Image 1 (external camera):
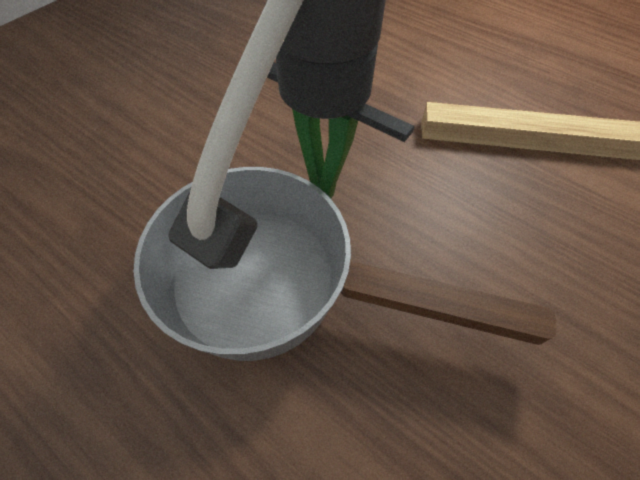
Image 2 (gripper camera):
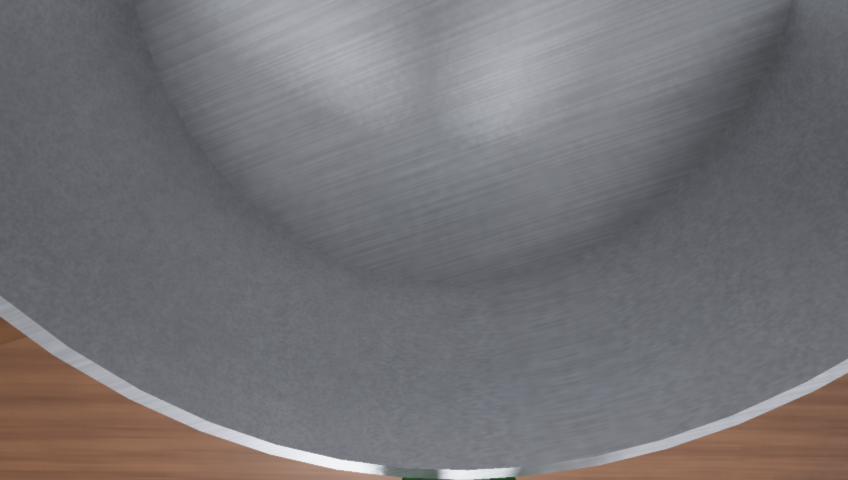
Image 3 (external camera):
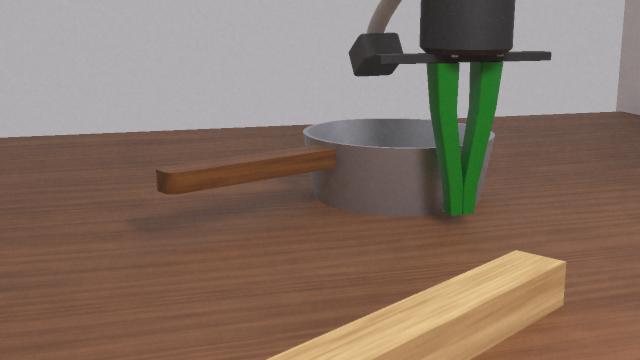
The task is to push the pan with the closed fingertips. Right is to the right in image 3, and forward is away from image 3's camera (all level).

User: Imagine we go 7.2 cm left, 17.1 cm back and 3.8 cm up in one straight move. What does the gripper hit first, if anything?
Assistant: Nothing
